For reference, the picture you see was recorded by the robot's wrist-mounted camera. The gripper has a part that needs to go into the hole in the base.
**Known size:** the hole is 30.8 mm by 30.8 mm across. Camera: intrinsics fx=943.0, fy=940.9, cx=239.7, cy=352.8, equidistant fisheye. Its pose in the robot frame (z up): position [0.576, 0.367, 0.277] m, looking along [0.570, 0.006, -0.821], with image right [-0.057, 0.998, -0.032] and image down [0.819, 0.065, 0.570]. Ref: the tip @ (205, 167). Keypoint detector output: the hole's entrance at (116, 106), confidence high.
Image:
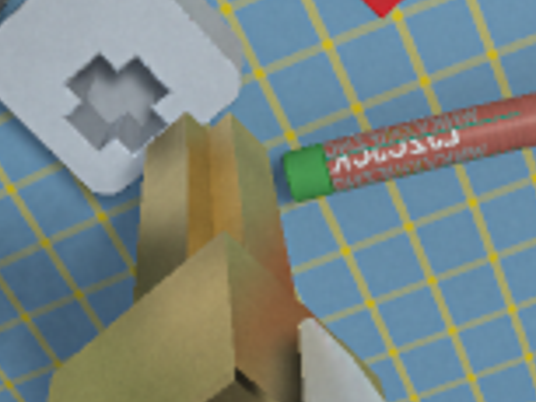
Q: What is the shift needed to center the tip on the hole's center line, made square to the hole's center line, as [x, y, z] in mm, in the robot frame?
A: [1.0, -30.6, 0.0]
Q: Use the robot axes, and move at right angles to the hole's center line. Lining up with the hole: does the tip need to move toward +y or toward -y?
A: -y
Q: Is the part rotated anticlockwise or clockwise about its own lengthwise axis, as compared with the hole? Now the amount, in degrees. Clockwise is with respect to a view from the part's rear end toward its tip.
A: 2° anticlockwise
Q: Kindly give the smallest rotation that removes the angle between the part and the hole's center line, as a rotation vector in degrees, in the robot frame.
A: [5, -1, 0]
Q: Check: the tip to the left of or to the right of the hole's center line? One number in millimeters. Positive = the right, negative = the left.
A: +29.4
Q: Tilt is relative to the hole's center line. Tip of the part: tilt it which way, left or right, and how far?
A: 5° to the right
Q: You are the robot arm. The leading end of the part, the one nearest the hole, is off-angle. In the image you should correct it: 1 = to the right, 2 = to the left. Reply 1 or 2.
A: 1
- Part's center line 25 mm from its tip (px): (208, 209)
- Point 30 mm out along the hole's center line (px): (100, 142)
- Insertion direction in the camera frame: [0.03, -0.57, 0.82]
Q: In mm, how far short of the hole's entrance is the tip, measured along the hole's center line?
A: Can't tell exactly at this size: roughly 20 to 51 mm. A closer look would settle it.
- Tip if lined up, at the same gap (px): (90, 164)
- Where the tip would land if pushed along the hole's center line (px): (215, 108)
